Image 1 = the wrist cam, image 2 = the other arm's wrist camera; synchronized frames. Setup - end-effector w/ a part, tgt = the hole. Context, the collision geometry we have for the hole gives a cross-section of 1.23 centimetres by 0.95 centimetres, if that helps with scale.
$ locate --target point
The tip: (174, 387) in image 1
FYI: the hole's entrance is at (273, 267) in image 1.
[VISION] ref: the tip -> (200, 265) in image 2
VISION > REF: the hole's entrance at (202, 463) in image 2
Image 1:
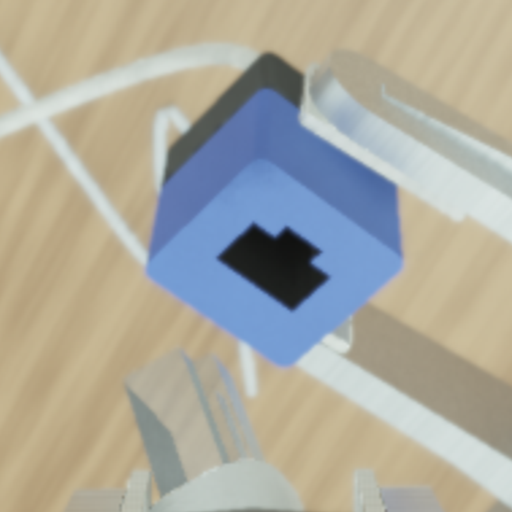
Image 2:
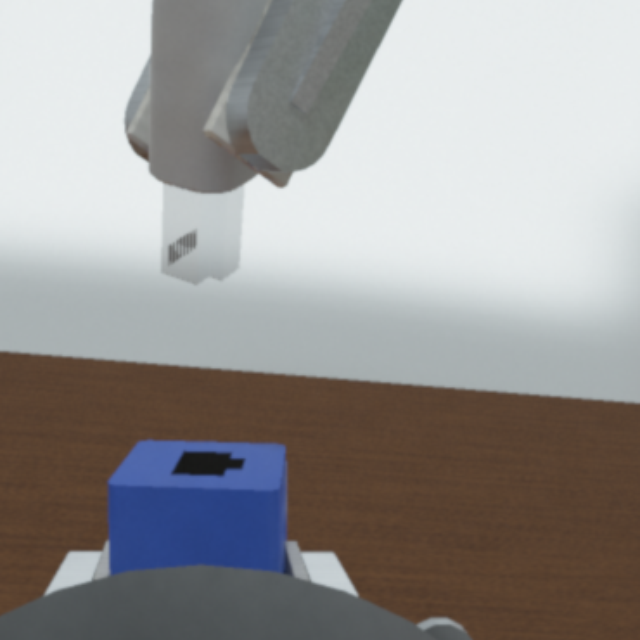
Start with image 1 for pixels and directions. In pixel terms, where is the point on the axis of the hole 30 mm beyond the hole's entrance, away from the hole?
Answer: (263, 450)

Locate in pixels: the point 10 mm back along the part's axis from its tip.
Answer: (202, 468)

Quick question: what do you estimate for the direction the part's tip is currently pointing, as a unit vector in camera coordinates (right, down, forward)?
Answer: [-0.31, -0.57, 0.76]

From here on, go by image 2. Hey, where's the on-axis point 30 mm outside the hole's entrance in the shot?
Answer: (201, 252)

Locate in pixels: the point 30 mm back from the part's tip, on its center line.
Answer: (209, 72)

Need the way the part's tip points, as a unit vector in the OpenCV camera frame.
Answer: [-0.04, 0.89, 0.45]

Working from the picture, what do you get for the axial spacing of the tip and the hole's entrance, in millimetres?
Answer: 27.5 mm

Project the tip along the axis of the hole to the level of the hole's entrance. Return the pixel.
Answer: (201, 443)

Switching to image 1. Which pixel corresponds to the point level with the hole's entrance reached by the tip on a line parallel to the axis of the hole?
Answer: (196, 227)

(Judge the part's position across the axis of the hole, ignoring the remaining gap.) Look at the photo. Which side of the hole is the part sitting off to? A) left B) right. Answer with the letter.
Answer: A

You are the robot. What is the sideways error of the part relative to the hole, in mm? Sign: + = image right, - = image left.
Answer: -9.6 mm

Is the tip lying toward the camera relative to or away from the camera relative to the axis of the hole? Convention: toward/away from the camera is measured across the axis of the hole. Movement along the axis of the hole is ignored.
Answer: Toward

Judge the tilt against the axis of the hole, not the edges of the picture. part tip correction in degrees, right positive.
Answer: 22

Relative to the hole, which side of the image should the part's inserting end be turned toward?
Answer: Right

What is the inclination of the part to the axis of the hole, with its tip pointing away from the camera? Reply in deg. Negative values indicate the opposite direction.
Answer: -9

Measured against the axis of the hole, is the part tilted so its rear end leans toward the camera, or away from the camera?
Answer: Away

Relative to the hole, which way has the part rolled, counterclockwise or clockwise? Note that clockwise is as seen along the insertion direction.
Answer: Clockwise

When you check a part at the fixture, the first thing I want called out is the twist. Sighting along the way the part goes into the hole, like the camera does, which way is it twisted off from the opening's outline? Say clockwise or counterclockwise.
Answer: clockwise
